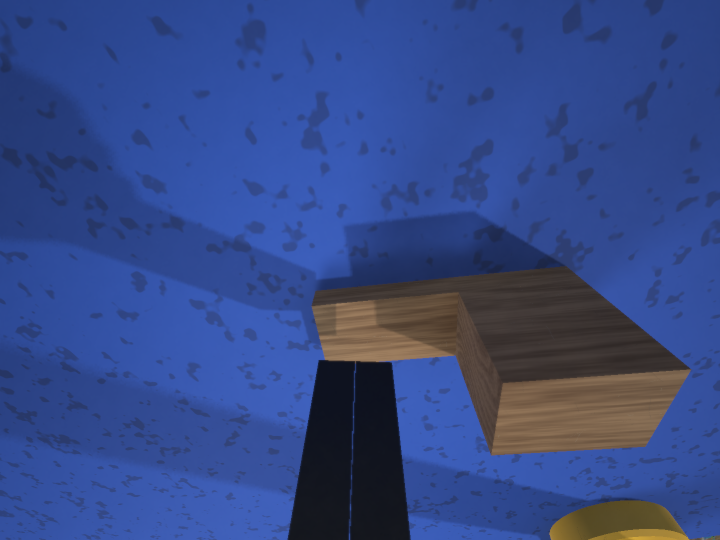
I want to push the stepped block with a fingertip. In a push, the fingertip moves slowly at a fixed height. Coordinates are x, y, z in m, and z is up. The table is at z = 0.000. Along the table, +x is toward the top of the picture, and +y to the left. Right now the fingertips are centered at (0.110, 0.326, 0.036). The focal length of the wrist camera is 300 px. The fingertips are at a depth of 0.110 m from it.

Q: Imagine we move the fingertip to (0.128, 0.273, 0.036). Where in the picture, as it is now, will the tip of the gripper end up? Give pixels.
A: (513, 342)

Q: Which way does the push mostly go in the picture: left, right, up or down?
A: right

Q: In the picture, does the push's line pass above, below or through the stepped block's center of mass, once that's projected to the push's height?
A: Above it

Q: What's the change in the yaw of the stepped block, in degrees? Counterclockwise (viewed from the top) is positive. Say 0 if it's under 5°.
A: -9
